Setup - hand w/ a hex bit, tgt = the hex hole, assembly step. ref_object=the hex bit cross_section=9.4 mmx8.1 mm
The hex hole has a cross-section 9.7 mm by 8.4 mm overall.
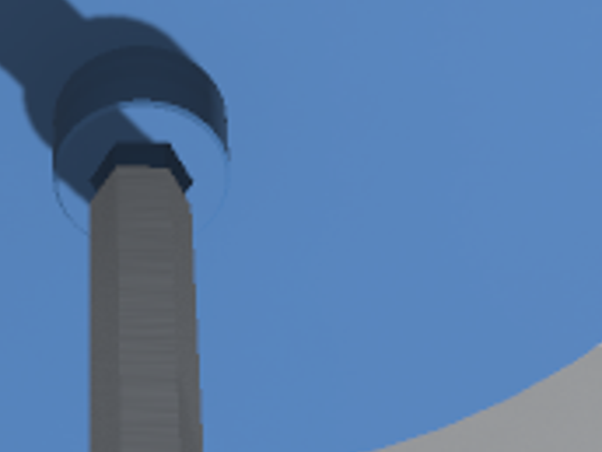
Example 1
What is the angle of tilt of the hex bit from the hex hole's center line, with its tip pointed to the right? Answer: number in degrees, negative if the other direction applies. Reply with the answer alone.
0
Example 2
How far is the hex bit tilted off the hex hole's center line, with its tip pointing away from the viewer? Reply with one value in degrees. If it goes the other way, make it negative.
0
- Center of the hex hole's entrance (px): (141, 181)
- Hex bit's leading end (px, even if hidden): (140, 200)
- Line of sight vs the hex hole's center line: 37°
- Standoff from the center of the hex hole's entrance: 1 mm
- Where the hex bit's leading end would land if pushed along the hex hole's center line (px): (140, 191)
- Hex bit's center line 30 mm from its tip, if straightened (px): (146, 429)
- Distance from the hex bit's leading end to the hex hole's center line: 1 mm
